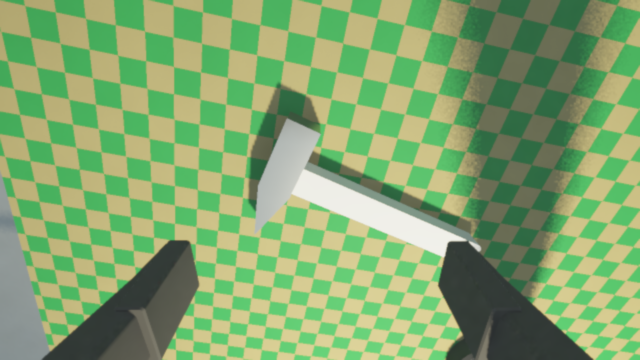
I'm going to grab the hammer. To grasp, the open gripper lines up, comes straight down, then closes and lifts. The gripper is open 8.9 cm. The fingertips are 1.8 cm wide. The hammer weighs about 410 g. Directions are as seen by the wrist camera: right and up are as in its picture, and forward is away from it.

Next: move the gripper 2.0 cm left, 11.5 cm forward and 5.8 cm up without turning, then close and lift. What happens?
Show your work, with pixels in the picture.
Open fingertips: [235, 143] and [352, 143]
Their height above the table: 0.6 cm
Way in: clear.
The fingers overlap it by 1.9 cm from their tips.
Width at the pads: 3.5 cm
Once gripped, the pads press on it head-on.
Weight: about 410 g
Center of mass: [295, 173], 2.2 cm horizontally from the middle of where it's gripped
The pads can hold that.
Answer: It's held firmly, and lifts cleanly.

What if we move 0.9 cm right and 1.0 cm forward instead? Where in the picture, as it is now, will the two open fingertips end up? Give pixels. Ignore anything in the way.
[228, 256] and [453, 257]

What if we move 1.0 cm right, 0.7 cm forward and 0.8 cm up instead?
[230, 236] and [460, 236]

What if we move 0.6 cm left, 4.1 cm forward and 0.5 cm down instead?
[218, 250] and [394, 250]

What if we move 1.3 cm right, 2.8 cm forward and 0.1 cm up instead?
[250, 243] and [444, 243]

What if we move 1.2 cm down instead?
[195, 296] and [441, 297]

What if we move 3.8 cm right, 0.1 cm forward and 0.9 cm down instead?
[302, 288] and [545, 288]
